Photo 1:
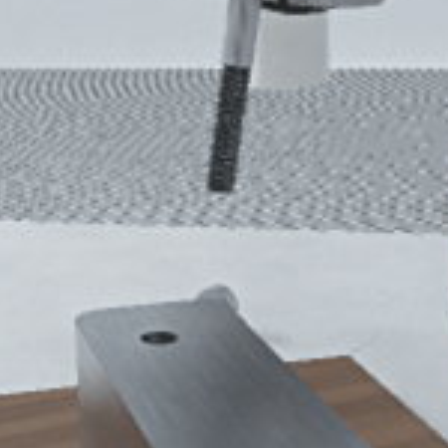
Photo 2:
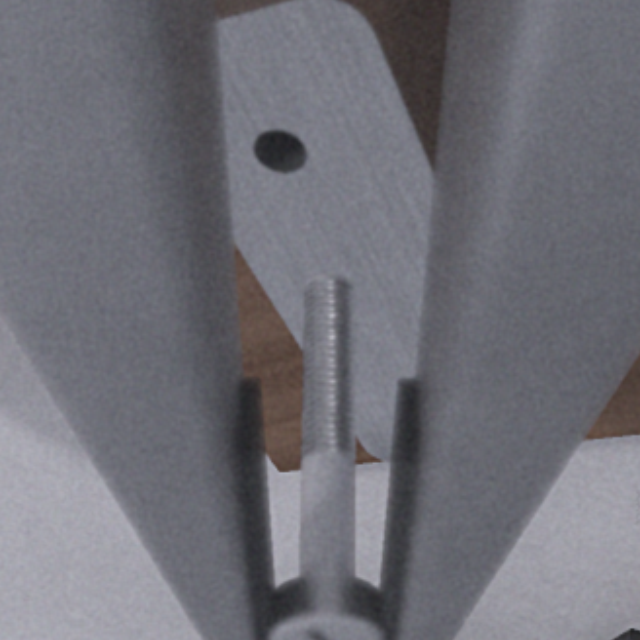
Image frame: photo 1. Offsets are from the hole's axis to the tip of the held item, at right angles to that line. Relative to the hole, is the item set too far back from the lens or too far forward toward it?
Too far back from the lens, 5 mm.

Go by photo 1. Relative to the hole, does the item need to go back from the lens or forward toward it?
Forward toward the lens, 5 mm.

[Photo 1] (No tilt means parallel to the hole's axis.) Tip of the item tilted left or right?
Left

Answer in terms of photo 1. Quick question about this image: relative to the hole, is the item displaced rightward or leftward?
It's displaced rightward.

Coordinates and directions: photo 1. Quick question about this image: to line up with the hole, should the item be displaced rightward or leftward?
It should be displaced leftward.

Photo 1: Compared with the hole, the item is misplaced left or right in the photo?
Right
